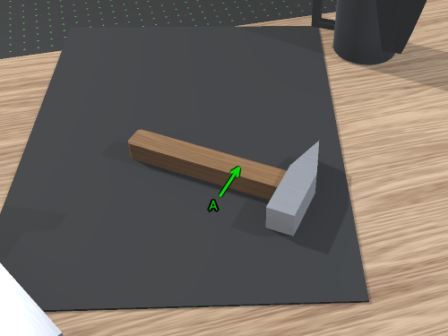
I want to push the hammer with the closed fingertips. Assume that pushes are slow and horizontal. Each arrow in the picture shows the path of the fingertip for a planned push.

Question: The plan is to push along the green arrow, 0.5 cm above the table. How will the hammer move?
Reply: It slides, and turns clockwise by about 30° (seen from above).
